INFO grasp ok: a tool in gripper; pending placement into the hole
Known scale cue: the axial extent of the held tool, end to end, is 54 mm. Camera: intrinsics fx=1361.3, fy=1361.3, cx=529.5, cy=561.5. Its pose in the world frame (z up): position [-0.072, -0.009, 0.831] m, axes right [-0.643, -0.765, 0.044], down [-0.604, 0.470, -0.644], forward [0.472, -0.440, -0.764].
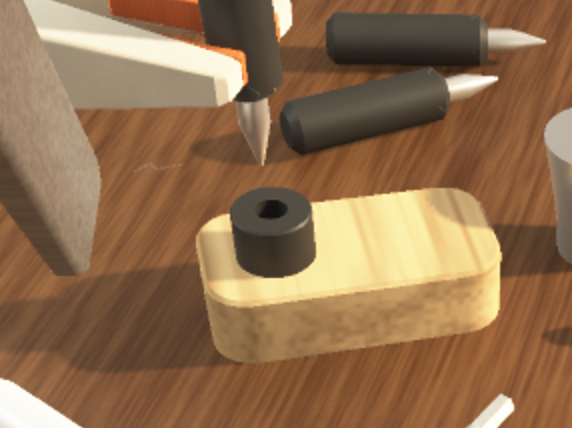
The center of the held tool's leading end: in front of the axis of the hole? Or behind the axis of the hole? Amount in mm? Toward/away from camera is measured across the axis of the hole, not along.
3.7 mm in front

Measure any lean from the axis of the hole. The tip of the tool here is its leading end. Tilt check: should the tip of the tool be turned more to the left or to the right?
left

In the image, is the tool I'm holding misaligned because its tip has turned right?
Yes

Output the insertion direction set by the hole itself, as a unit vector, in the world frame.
[0.00, 0.00, -1.00]

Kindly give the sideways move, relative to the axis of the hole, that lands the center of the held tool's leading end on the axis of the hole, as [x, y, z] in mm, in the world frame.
[2.9, -2.4, 0.0]

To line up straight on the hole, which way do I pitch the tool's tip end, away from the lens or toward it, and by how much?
Away from the lens, 2.3°

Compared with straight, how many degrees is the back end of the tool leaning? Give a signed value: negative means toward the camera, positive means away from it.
+2.3°

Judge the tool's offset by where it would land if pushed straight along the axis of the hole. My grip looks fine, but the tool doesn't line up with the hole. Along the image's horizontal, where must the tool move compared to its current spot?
To the right of it.

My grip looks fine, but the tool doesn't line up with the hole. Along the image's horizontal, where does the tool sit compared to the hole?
To the left of it.

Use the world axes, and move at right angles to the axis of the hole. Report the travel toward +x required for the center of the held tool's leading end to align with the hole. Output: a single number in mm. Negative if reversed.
2.9
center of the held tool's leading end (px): (261, 164)
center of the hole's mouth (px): (270, 209)
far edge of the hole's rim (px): (269, 199)
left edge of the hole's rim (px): (254, 210)
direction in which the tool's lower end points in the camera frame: [-0.01, 0.67, 0.74]
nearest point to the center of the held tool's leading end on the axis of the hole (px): (264, 152)
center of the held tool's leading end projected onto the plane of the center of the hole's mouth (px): (268, 221)
